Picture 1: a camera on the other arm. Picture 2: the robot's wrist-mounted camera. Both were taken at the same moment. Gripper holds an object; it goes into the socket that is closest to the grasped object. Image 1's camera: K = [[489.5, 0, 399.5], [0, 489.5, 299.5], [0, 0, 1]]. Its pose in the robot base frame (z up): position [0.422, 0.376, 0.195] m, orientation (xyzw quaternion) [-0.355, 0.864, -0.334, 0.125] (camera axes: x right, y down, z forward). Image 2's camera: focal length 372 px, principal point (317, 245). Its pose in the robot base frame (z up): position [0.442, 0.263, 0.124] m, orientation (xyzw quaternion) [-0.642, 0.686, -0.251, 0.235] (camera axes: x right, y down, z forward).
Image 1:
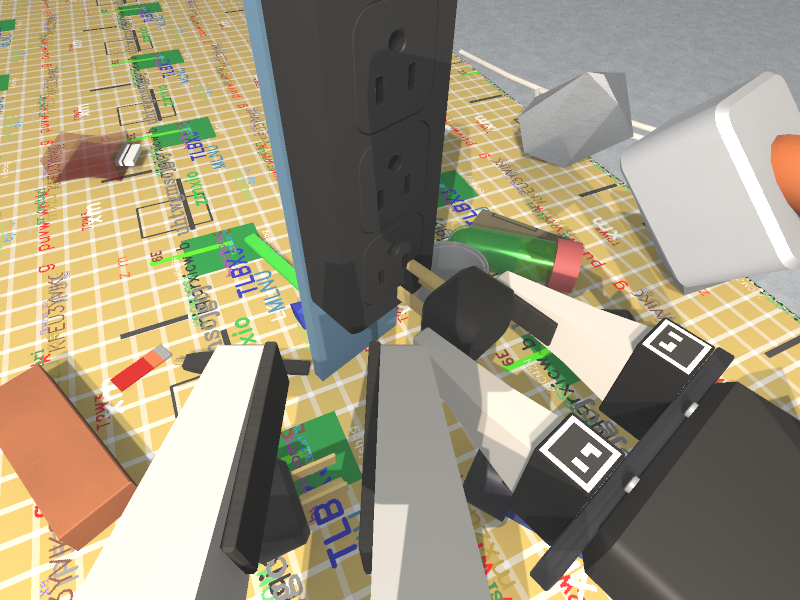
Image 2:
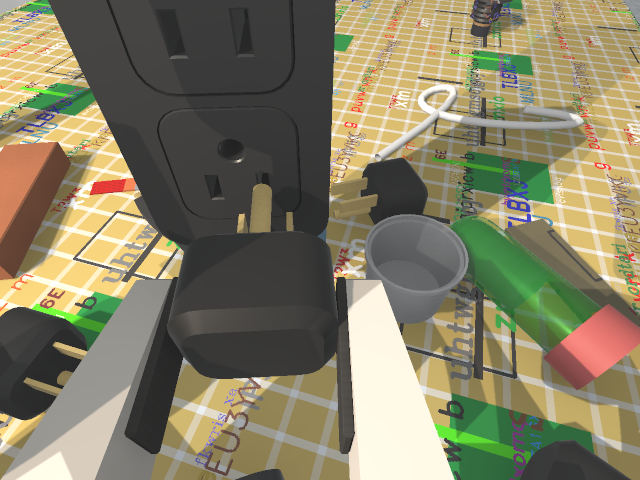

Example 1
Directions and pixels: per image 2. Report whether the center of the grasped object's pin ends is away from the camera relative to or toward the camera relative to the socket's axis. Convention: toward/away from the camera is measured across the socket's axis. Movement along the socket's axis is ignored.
away
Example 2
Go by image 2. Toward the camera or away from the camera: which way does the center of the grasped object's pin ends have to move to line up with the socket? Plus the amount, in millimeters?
toward, 8.4 mm
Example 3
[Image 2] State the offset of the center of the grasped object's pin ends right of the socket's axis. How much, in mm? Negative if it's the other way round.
8.0
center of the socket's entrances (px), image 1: (393, 260)
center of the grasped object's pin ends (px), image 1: (409, 274)
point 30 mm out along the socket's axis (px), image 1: (453, 302)
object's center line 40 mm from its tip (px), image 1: (488, 330)
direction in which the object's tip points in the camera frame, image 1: [-0.71, -0.54, 0.46]
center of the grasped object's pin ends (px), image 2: (264, 206)
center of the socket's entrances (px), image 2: (236, 170)
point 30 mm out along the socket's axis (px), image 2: (223, 267)
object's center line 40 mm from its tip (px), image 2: (257, 349)
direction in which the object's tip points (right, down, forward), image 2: [-0.06, -0.76, 0.64]
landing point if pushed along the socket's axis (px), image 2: (265, 199)
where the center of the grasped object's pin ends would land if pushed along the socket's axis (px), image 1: (404, 271)
